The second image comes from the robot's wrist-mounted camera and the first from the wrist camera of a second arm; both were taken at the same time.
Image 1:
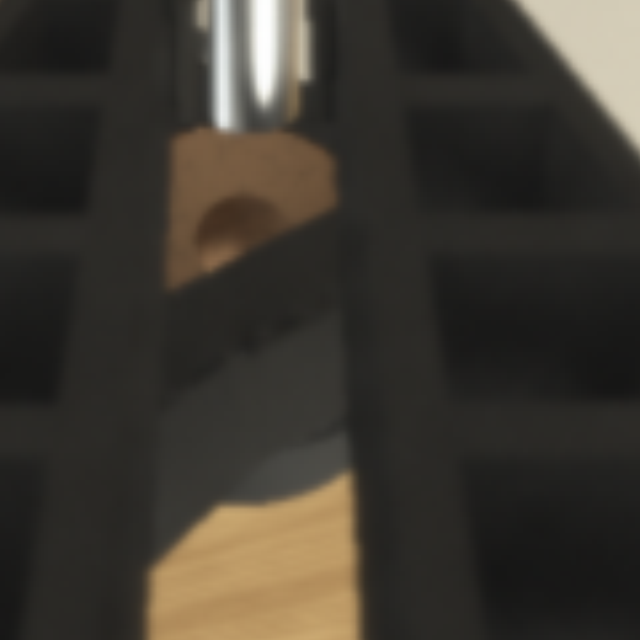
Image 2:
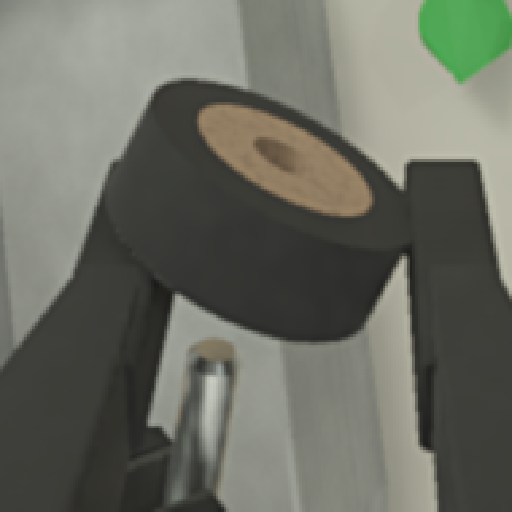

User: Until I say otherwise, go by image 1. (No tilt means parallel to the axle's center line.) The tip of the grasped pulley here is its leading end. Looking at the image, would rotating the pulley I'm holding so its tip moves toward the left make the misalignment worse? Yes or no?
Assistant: No
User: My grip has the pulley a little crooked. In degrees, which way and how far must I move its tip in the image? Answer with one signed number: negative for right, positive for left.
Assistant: 6°
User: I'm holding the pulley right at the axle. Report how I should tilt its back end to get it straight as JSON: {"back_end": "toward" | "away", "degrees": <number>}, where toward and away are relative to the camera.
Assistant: {"back_end": "toward", "degrees": 17}
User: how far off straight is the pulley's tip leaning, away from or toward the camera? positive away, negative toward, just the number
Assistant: -17°
